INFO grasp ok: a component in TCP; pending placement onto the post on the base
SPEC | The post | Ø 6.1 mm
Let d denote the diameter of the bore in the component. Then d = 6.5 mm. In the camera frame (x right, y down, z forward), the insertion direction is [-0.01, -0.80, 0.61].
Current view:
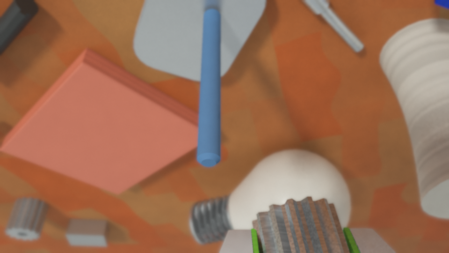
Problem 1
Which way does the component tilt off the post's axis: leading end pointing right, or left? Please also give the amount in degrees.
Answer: 7° left

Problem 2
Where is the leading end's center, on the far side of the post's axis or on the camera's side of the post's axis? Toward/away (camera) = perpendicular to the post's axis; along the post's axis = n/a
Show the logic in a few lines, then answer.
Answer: Leading end at (293, 216), post at (208, 163)
Gap along the axis ≈ 10.0 mm
Pushed straight on, it lands at (289, 182)
Its miss has a component of 23.0 px away from the camera
Scale that way ≈ 1.91 px/mm
Offset = 23.0 / 1.91 = 12.0 mm
Answer: far side
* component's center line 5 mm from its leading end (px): (297, 234)
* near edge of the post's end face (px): (207, 159)
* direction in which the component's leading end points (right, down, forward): [-0.13, -0.79, 0.60]
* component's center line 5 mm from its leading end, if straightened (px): (295, 234)
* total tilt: 7°
